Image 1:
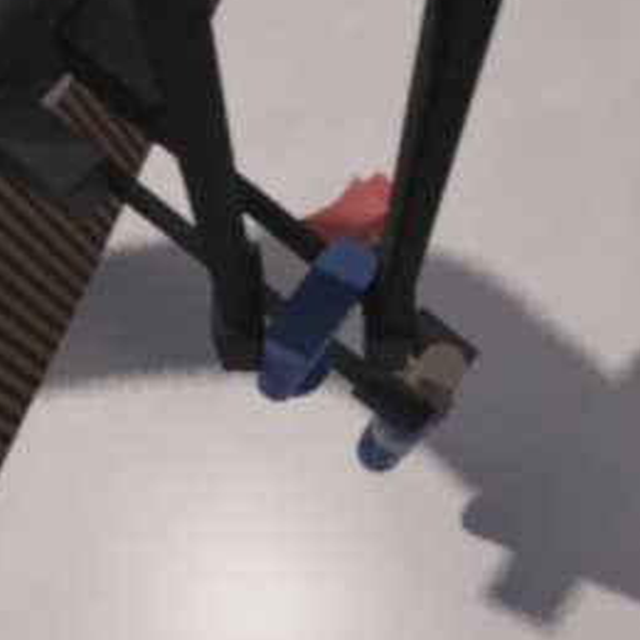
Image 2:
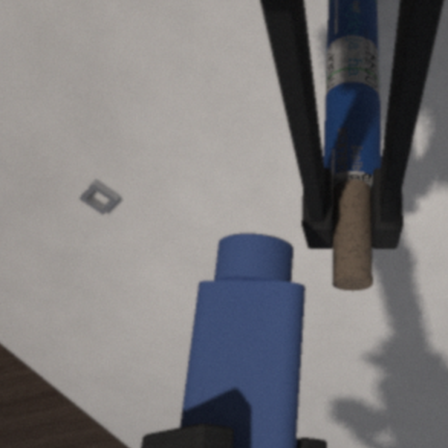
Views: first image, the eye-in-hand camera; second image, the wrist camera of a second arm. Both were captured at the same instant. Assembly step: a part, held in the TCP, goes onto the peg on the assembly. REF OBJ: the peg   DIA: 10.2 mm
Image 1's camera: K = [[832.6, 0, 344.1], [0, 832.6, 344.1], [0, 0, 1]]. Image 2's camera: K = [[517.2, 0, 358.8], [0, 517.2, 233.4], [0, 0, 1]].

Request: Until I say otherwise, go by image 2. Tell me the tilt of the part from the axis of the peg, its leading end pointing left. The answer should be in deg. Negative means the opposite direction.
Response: -1
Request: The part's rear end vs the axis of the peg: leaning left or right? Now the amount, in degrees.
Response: Left, 1 deg
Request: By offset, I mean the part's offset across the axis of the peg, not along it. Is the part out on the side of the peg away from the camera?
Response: No
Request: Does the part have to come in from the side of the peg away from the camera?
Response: No
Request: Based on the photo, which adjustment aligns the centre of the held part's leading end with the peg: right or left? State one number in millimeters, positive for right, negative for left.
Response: 21.8
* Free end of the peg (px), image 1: [443, 366]
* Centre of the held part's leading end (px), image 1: [293, 363]
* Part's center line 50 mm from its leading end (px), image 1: [316, 310]
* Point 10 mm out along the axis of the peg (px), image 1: [452, 354]
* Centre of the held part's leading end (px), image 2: [256, 245]
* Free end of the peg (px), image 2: [352, 284]
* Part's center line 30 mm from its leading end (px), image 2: [242, 399]
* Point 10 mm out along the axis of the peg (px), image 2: [352, 323]
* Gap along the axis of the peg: 1.0 mm
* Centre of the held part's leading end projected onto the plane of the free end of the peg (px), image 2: [257, 241]
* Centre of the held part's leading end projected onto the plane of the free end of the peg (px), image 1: [293, 364]
